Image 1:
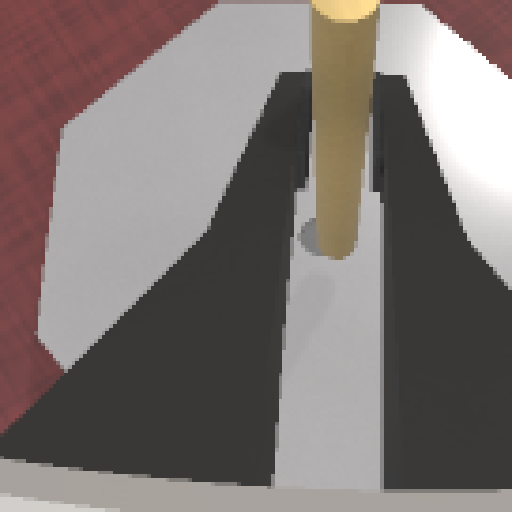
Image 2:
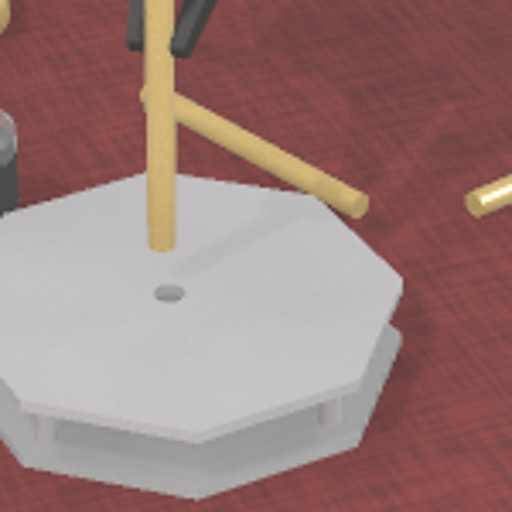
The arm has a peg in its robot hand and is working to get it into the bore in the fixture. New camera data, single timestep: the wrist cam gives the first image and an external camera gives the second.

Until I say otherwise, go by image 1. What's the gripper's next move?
Shift the peg 2.7 mm to the left and 3.6 mm away from the viewer. Then slide it straight in.
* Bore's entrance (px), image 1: (320, 236)
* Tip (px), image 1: (337, 240)
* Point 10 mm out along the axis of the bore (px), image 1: (319, 217)
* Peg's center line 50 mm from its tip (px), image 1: (341, 102)
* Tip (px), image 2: (162, 244)
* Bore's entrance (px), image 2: (169, 293)
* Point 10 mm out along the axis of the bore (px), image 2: (169, 254)
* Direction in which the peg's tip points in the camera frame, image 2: [0.05, 0.82, 0.57]
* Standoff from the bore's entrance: 9.8 mm
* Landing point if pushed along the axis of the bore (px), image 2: (162, 282)
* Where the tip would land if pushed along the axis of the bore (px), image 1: (336, 257)
